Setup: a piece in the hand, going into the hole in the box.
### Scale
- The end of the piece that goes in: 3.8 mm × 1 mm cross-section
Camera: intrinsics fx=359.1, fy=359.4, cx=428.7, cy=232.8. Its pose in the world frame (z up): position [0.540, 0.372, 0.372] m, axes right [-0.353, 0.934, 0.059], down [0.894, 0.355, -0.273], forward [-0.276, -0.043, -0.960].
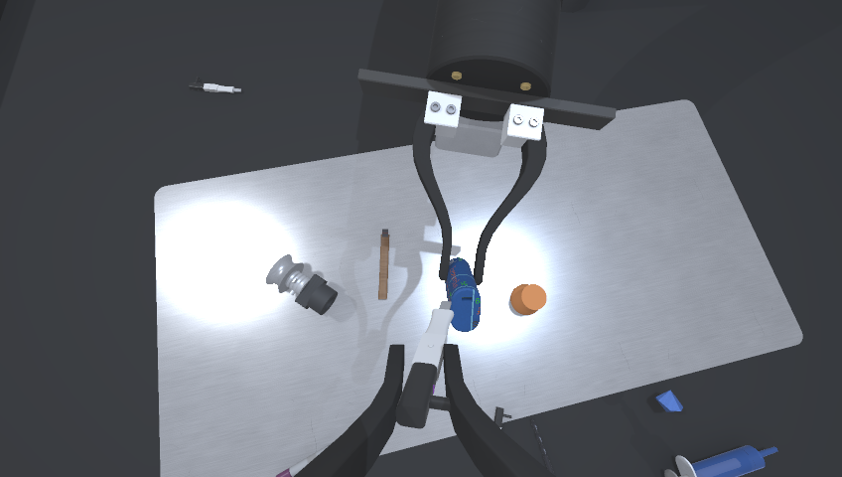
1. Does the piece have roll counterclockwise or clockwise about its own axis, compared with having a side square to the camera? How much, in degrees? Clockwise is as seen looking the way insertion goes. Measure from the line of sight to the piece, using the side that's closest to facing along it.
Can't tell exactly from this view: probably between 8° counterclockwise and 37° counterclockwise. I'd look again from closer, or from another side.
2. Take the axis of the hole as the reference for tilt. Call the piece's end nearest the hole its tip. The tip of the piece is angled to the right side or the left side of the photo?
It is angled to the right side.
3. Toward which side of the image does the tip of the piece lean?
Right
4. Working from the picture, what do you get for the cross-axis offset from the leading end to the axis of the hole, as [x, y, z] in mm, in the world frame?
[0.5, 10.5, -2.1]
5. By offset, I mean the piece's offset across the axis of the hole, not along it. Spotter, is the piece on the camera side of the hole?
Yes
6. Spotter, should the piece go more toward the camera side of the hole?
No
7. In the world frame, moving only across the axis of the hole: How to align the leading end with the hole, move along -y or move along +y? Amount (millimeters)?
11 mm +y
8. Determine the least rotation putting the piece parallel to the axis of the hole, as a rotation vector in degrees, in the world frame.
[-9, -6, 6]
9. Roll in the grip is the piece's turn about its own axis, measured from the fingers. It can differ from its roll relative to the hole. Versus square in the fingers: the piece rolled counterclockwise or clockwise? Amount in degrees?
Unclear from this view: somewhere between 5° clockwise and 24° counterclockwise. A closer look or another angle would help.
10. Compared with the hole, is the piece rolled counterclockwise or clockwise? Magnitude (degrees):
Can't tell exactly from this view: probably between 23° clockwise and 6° counterclockwise. A closer look or another angle would help.
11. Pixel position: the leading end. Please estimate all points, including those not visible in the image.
[446, 302]
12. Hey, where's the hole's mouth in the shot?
[466, 298]
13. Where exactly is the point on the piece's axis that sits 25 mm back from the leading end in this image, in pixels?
[435, 338]
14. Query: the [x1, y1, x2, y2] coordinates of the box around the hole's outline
[461, 297, 472, 300]
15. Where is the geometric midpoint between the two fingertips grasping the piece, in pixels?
[423, 351]
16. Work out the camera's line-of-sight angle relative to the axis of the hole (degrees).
26
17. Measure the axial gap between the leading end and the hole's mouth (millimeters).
13
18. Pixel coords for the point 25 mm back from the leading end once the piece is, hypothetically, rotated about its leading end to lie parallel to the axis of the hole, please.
[451, 337]
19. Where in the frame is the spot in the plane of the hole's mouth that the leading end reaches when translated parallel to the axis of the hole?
[444, 288]
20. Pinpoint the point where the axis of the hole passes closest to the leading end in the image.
[470, 313]
